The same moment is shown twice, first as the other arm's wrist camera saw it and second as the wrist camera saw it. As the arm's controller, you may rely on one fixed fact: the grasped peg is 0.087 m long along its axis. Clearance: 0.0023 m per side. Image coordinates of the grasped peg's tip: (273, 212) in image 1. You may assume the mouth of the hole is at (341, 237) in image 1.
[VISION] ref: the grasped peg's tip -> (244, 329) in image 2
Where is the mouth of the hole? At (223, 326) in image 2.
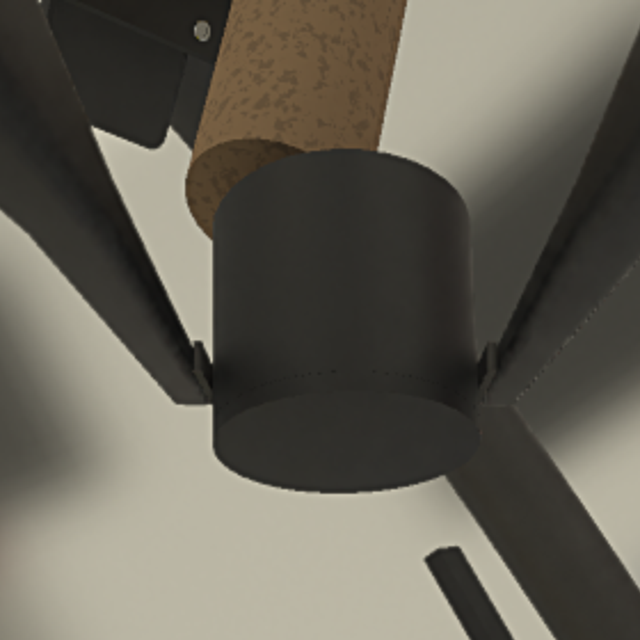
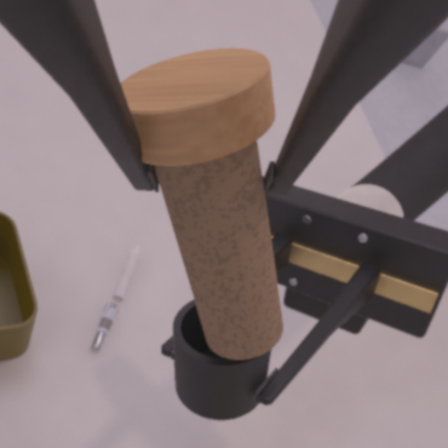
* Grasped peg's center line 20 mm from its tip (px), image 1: (297, 111)
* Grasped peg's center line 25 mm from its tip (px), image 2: (232, 276)
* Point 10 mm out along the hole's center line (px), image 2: (224, 307)
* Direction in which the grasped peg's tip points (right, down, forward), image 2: [0.19, 0.71, 0.68]
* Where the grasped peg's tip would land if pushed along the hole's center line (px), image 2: (243, 342)
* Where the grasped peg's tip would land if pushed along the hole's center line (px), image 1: (274, 251)
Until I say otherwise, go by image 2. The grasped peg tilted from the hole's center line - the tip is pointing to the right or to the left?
Right
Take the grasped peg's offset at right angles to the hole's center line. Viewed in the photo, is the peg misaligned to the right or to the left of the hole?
Right
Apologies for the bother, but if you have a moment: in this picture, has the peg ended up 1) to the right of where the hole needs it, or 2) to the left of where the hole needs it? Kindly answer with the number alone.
1
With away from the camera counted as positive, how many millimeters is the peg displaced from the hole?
-7.6 mm
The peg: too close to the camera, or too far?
Too close
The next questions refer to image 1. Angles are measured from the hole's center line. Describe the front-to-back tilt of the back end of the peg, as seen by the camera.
Leaning away from the camera
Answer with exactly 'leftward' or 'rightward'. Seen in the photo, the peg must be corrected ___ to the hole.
rightward
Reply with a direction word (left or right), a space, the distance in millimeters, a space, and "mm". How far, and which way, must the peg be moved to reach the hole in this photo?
right 10.3 mm
